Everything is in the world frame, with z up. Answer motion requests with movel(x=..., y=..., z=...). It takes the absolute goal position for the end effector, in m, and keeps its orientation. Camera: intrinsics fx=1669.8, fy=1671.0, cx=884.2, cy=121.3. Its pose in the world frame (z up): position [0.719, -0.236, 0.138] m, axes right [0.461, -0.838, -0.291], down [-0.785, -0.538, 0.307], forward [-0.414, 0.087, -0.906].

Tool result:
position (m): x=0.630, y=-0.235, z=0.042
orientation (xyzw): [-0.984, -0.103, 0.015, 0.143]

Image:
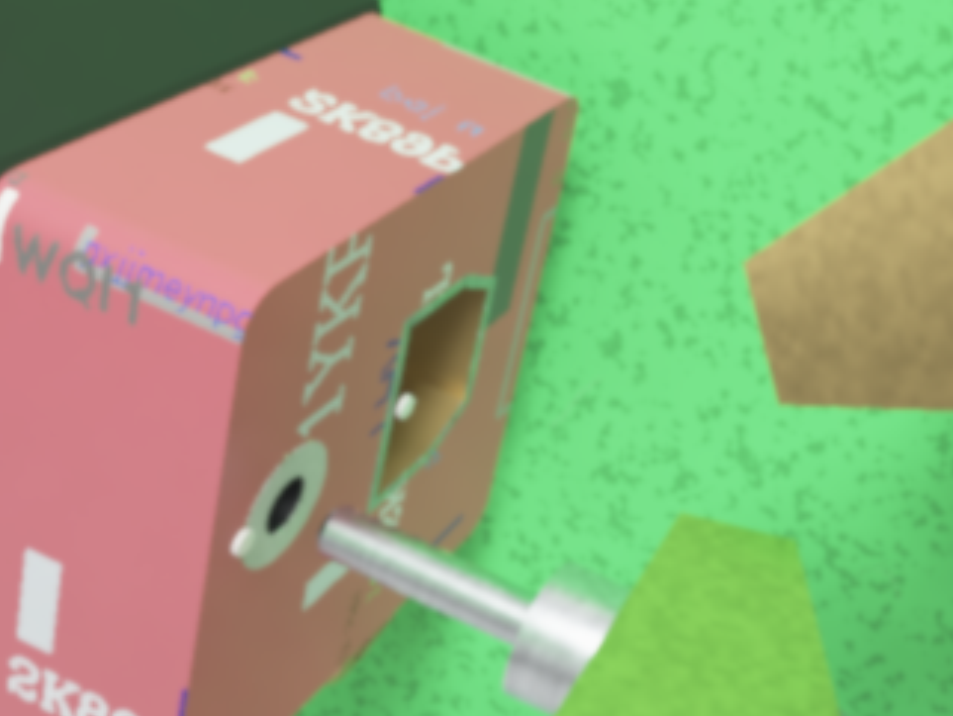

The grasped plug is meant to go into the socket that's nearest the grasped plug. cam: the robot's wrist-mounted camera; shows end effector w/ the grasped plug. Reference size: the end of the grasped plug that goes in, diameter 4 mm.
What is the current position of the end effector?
x=0.630, y=-0.235, z=0.042
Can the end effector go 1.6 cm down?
movel(x=0.630, y=-0.235, z=0.026)
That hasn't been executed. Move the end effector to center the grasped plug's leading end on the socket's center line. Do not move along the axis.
movel(x=0.630, y=-0.235, z=0.042)
